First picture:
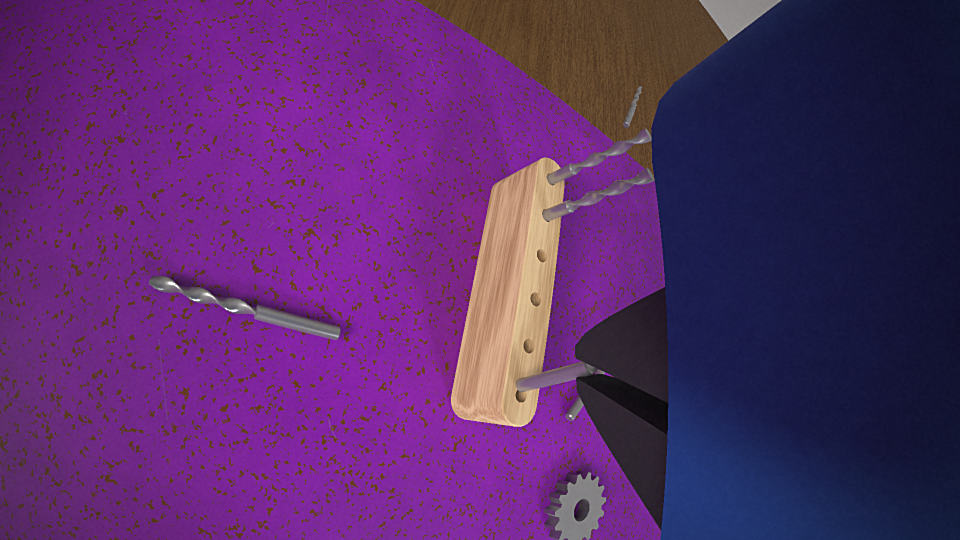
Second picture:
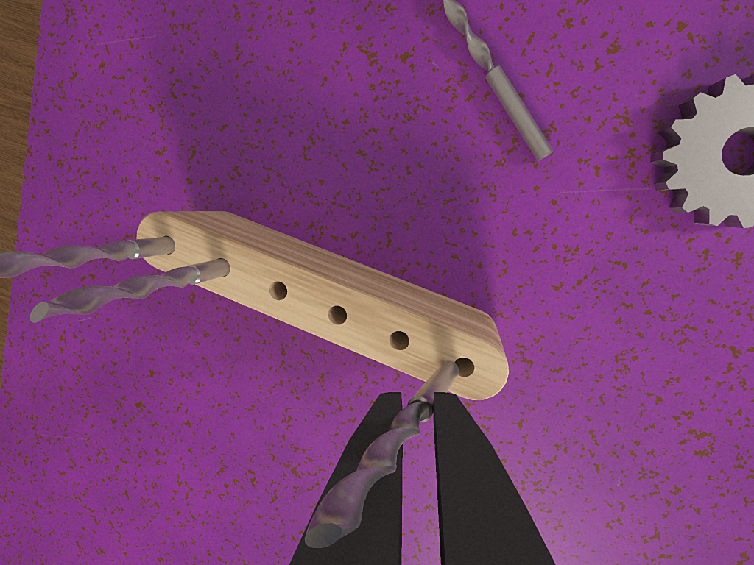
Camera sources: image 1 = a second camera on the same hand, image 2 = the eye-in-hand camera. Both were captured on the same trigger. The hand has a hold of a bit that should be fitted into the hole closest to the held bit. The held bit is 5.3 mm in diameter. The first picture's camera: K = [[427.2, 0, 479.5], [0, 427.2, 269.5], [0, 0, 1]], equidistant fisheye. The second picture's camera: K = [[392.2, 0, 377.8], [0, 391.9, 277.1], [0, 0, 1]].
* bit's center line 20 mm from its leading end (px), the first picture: (562, 374)
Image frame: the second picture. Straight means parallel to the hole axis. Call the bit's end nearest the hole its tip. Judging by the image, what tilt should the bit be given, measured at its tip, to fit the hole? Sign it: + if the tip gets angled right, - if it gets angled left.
-10°
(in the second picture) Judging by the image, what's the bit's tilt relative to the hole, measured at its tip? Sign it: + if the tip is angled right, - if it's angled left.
10°
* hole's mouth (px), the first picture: (521, 395)
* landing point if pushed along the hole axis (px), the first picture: (518, 385)
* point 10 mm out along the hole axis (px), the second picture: (464, 382)
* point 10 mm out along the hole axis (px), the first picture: (540, 395)
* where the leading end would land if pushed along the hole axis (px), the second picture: (449, 368)
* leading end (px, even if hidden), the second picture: (449, 369)
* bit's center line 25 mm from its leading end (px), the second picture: (426, 399)
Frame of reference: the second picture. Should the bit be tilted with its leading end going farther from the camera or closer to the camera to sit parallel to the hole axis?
closer
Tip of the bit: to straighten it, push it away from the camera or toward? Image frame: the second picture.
Toward
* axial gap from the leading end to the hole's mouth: 0.0006 m
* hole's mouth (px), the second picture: (463, 367)
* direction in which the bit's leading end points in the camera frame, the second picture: [0.37, -0.04, 0.93]
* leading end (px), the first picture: (519, 385)
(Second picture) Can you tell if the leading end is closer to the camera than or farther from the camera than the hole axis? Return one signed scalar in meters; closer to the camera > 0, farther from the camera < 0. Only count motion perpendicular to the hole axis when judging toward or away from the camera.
-0.0008
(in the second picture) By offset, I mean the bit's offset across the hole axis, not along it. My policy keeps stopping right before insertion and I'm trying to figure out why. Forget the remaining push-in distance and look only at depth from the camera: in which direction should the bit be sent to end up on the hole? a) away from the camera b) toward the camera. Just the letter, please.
b
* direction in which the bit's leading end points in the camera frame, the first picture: [-0.66, 0.36, 0.66]
